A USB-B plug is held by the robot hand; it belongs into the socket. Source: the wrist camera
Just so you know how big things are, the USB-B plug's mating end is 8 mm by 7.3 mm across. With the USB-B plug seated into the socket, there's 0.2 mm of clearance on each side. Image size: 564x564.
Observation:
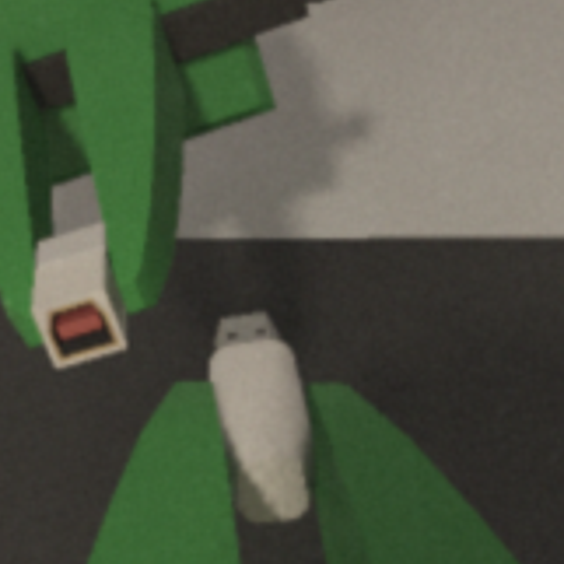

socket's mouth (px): (79,329)
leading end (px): (246,340)
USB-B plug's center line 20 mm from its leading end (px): (259,414)
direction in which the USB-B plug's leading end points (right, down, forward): [0.01, -0.38, 0.92]
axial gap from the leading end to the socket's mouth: 20 mm
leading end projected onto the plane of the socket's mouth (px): (232,269)
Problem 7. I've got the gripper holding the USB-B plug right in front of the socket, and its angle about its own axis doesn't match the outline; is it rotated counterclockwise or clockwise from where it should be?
It's rotated 9° clockwise from where it should be.
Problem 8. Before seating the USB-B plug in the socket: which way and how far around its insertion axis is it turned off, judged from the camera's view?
clockwise 9°
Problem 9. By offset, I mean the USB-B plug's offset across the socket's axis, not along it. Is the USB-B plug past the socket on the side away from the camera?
No
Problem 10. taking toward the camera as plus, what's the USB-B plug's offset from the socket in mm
+8 mm
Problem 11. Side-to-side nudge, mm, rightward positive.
-23 mm
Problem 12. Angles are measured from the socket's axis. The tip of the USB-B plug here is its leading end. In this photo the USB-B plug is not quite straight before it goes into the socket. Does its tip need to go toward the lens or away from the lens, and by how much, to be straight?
Toward the lens, 5°
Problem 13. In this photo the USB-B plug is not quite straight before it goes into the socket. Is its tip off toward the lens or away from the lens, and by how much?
Away from the lens, 5°
